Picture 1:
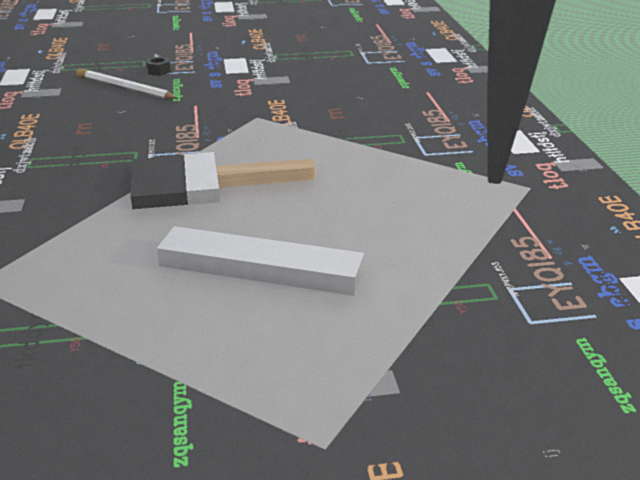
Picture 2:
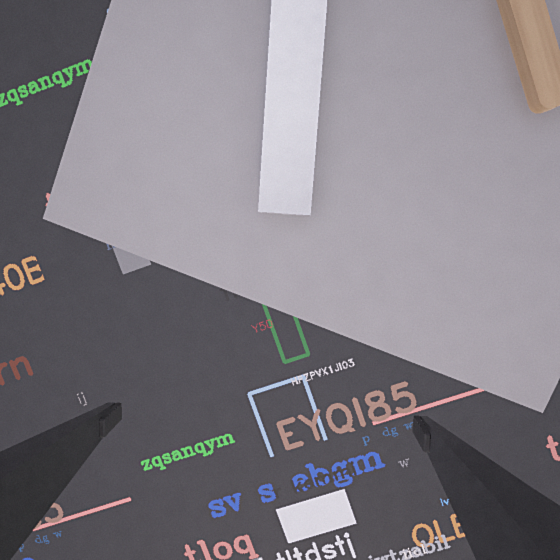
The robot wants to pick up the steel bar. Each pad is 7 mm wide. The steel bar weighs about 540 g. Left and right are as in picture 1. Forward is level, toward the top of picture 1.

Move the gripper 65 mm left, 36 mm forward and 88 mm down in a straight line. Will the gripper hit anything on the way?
No.
